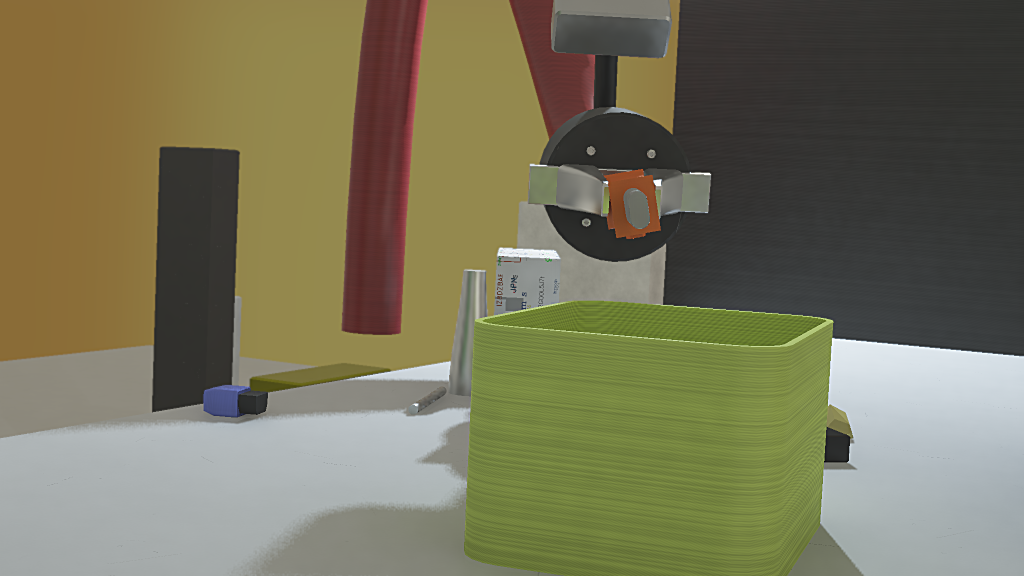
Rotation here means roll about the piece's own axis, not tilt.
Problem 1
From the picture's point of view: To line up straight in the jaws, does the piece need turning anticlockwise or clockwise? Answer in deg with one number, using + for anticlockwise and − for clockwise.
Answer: -13
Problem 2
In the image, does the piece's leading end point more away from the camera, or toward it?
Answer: Toward
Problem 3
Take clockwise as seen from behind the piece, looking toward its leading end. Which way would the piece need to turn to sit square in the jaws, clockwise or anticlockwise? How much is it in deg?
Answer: 13° anticlockwise
